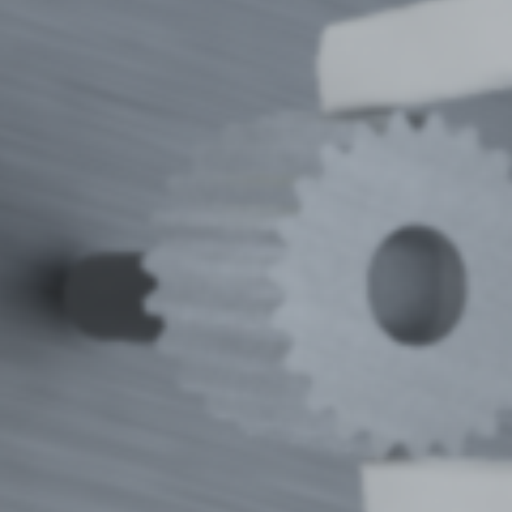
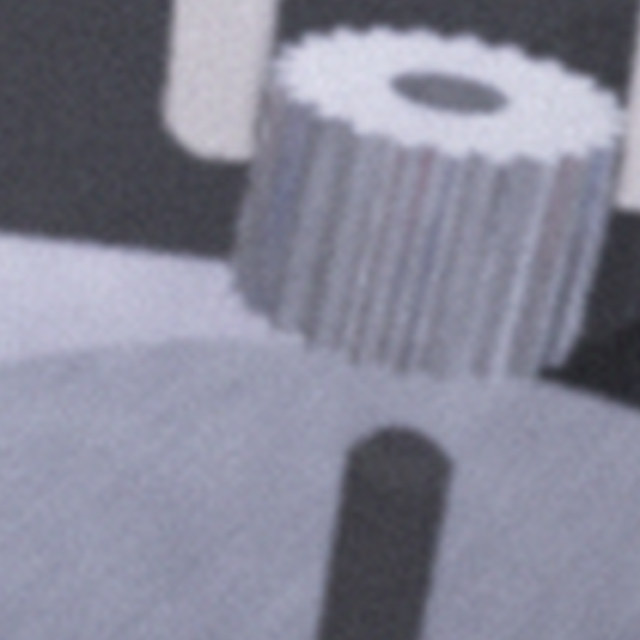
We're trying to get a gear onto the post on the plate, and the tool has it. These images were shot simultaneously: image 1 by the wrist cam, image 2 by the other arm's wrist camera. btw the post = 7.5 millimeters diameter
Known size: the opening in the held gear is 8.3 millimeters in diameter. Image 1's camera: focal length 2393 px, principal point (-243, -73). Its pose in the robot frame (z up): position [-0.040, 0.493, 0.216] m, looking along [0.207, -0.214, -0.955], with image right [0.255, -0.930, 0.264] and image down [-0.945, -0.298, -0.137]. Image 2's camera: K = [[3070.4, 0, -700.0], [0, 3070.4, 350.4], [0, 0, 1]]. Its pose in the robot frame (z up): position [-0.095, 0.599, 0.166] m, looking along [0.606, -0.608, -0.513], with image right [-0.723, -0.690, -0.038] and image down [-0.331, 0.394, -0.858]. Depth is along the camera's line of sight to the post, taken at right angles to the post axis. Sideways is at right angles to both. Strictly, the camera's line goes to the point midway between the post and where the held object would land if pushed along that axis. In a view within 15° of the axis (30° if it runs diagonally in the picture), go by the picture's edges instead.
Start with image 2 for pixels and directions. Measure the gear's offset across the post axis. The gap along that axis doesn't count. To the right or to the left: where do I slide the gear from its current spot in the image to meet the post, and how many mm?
To the right, 1.8 mm
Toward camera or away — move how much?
1.0 mm toward the camera.
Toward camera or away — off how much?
1.0 mm away from the camera.
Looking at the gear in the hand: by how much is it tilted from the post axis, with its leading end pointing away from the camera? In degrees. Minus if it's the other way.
-6
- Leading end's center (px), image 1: (281, 273)
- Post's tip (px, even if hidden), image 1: (210, 299)
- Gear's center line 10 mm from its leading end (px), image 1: (362, 280)
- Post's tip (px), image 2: (402, 440)
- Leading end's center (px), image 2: (398, 305)
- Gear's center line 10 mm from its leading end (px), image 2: (429, 176)
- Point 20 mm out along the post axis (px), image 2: (445, 195)
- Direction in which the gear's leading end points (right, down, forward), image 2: [-0.05, 0.89, 0.45]
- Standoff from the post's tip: 10.4 mm
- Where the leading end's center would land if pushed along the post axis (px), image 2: (377, 429)
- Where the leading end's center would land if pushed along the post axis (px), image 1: (218, 273)
